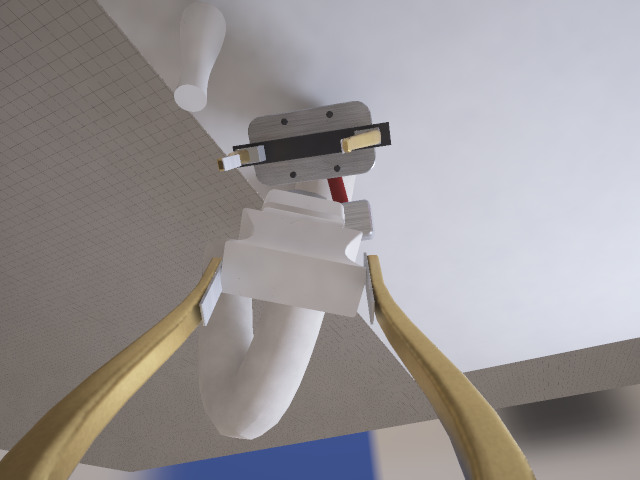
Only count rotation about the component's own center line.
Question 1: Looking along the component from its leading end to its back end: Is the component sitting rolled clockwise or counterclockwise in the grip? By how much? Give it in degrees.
13° counterclockwise
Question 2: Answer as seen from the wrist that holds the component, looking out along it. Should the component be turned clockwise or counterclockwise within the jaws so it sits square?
counterclockwise
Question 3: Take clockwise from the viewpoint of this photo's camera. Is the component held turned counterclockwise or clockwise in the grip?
clockwise
